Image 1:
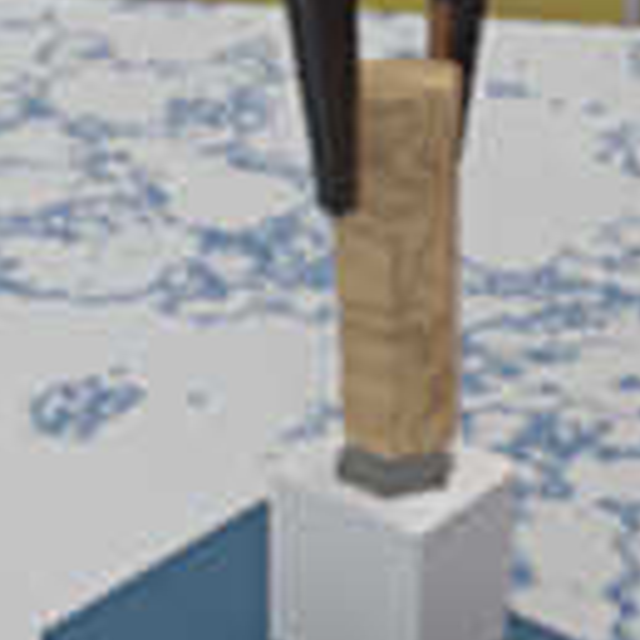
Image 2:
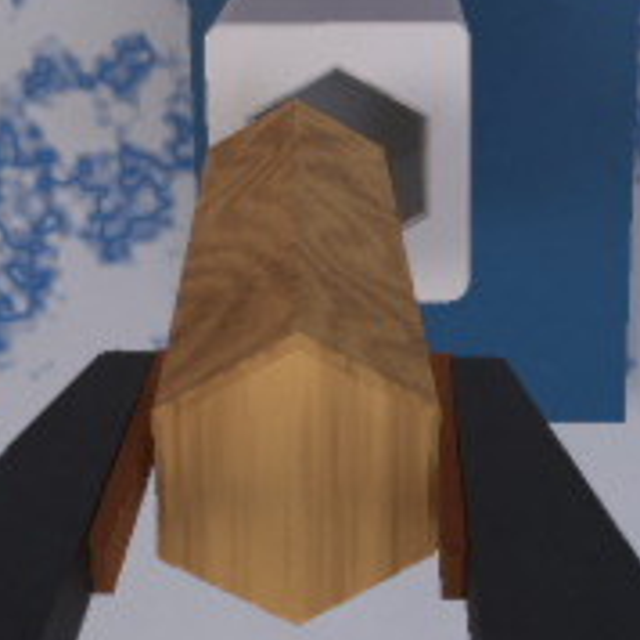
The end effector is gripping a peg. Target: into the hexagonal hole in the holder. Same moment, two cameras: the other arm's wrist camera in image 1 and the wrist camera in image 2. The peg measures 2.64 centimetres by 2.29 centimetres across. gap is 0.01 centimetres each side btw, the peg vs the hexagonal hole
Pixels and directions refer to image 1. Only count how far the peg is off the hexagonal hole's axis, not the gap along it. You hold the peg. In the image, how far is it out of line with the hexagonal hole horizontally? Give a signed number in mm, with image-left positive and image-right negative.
-1.4 mm
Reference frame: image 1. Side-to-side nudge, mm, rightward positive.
-1.4 mm
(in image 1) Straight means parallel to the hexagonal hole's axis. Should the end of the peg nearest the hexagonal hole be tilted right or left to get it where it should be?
left
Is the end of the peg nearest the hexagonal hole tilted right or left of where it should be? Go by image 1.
right
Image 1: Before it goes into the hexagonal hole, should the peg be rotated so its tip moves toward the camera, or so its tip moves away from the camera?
It should be rotated so its tip moves toward the camera.
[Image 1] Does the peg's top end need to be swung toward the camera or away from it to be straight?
The top end needs to be swung away from the camera.
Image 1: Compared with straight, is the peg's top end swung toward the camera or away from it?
The top end is swung toward the camera.
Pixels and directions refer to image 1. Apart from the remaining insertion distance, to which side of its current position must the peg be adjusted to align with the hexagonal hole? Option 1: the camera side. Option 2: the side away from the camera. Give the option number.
1
